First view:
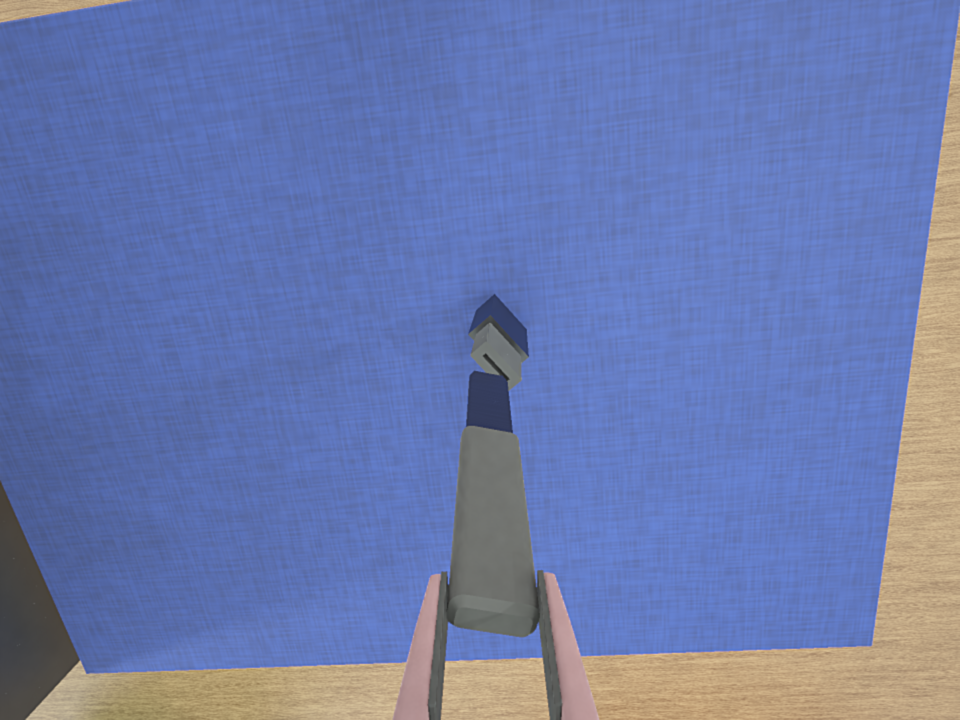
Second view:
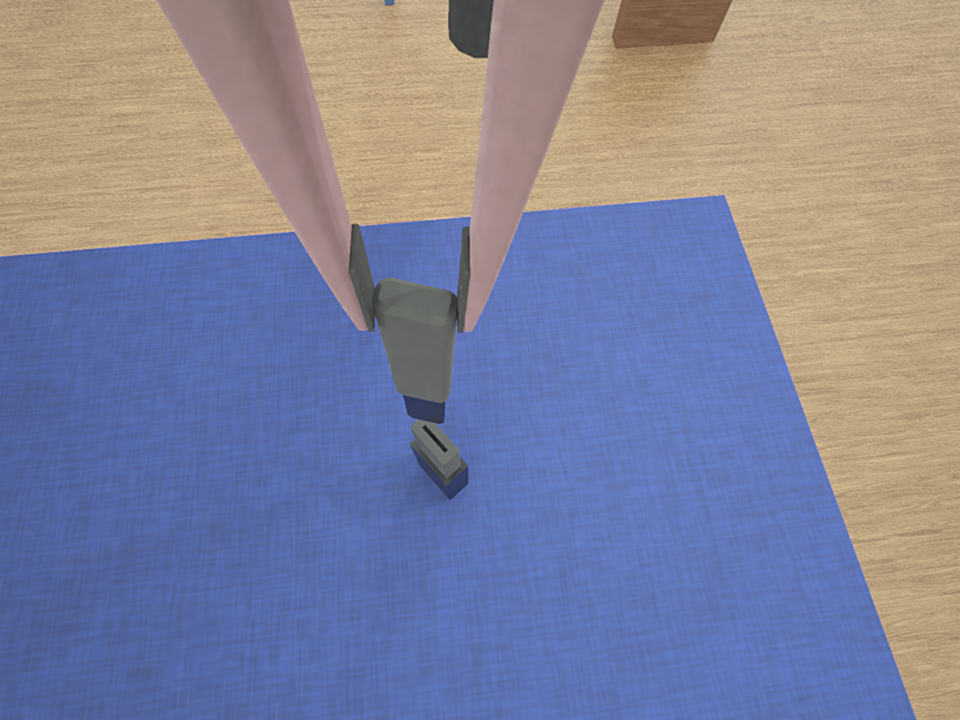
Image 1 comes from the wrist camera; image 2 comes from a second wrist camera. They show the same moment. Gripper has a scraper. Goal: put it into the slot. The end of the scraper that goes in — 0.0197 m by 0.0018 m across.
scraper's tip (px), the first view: (488, 373)
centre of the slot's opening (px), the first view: (496, 367)
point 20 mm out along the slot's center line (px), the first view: (494, 379)
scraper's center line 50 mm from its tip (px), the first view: (489, 419)
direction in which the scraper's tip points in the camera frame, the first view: [0.01, -0.37, 0.93]
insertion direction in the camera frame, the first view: [0.06, -0.31, 0.95]
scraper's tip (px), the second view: (426, 420)
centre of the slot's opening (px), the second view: (434, 438)
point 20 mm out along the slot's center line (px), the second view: (432, 429)
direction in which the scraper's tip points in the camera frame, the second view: [-0.08, 0.32, 0.94]
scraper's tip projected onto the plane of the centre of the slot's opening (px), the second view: (429, 431)
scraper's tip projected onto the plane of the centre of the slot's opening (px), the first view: (490, 360)

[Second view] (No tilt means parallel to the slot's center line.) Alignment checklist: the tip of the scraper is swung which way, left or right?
left

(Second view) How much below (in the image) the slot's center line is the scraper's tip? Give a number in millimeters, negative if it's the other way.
-4

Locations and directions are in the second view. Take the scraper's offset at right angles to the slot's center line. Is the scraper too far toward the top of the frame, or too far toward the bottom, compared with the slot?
Too far toward the top

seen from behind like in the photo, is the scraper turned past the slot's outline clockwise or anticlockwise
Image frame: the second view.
anticlockwise

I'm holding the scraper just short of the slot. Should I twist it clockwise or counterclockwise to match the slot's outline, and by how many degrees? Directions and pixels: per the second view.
Clockwise, 36 degrees.

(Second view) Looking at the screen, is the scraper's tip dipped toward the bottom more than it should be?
No

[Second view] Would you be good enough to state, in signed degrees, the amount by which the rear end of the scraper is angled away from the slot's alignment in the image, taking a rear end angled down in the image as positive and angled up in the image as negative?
+4°

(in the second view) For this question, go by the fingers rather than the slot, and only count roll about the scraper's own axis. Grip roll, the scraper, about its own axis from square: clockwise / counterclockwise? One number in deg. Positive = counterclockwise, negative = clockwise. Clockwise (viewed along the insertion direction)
-13
